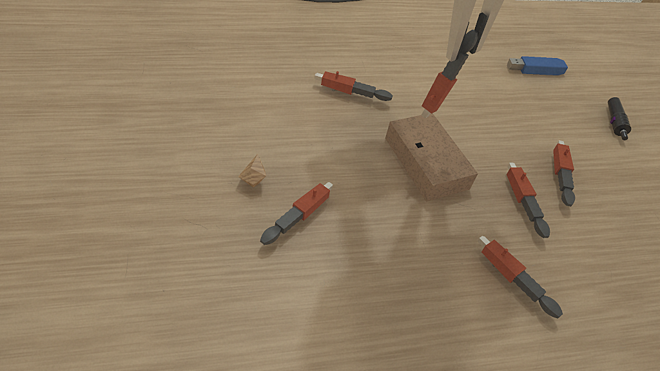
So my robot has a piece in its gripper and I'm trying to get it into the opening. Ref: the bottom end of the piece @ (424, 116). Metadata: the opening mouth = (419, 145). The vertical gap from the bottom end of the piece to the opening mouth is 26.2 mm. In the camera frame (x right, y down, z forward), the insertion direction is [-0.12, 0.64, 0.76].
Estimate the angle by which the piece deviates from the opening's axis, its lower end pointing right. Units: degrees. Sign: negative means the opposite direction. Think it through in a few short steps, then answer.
Lower end at (424, 116)
50 mm back along its center line: (463, 50)
If it were straight, that would be at (446, 53)
The difference has a component of 14.9 px right
At about 1.71 px/mm, that's 14.9 / 1.71 = 8.7 mm
Its upper end leans asin(8.7 / 50) = 10° that way, so its lower end points left
=> -10
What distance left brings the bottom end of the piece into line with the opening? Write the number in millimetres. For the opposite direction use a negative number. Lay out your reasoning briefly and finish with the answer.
Lower end at (424, 116), opening at (419, 145)
Gap along the axis ≈ 26.2 mm
Pushed straight in, it lands at (414, 144)
Its miss has a component of 4.7 px left
Scale that way ≈ 1.45 px/mm
Offset = 4.7 / 1.45 = 3.2 mm
=> -3.2
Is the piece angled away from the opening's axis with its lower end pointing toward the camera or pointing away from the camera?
Toward
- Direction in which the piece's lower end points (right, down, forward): [-0.35, 0.71, 0.62]
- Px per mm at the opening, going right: 1.5
